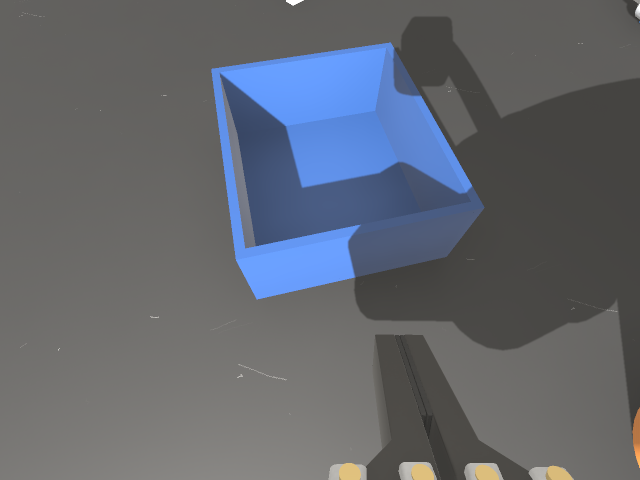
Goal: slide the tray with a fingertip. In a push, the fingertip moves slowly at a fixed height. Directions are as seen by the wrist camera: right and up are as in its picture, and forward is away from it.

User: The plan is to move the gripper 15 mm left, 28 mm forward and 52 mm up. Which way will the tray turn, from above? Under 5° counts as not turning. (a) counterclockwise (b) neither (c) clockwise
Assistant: b
